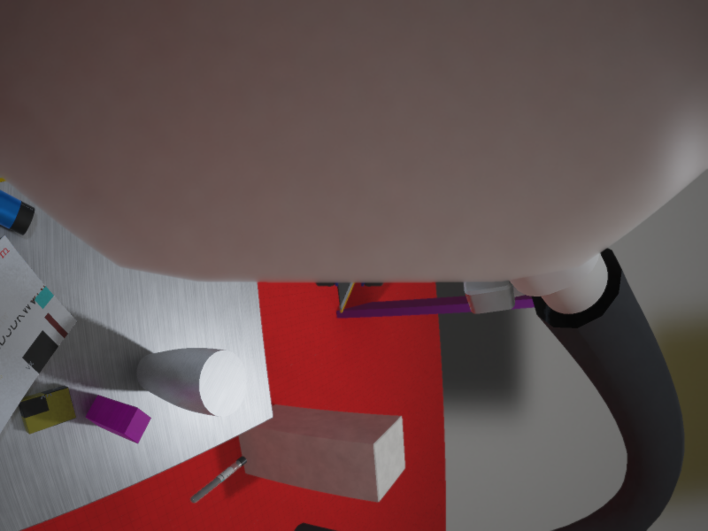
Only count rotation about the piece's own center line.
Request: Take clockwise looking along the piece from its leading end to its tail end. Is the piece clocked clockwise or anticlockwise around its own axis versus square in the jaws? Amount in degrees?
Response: 22.0° anticlockwise
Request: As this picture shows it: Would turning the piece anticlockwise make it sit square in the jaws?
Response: Yes
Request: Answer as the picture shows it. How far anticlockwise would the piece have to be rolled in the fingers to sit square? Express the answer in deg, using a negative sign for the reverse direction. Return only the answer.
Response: +22.0
